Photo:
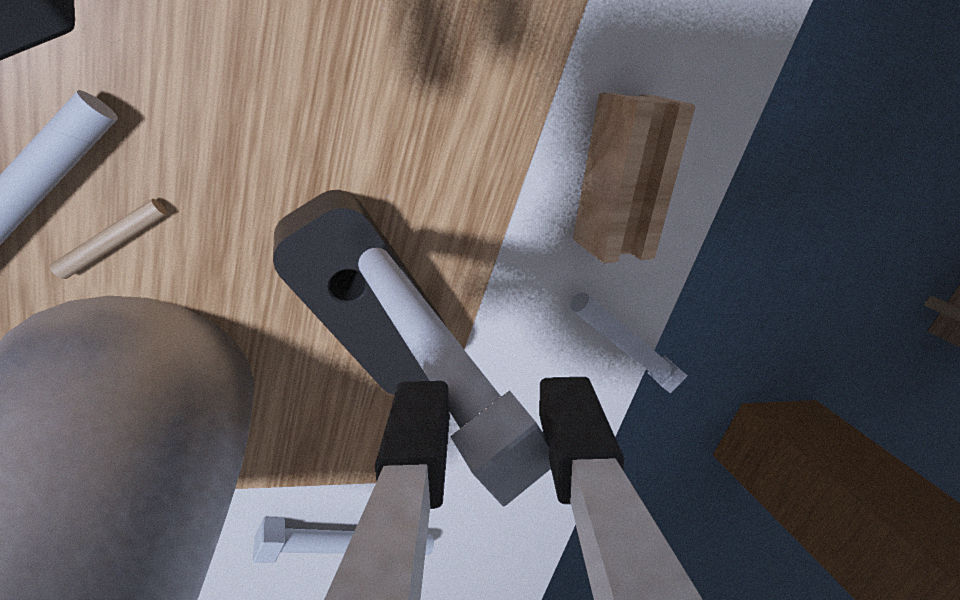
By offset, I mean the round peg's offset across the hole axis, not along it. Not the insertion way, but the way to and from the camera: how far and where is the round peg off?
10 mm too close to the camera

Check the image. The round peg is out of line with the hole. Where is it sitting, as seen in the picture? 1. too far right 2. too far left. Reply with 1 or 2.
1

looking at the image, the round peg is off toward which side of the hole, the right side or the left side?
the right side

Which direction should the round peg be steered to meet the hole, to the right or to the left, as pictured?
It should be steered to the left.

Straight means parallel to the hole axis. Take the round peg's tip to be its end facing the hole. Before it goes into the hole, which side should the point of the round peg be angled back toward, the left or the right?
It should be angled back toward the right.

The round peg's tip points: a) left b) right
a

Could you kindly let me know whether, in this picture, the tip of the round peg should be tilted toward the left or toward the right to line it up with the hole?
The tip should be tilted toward the right.
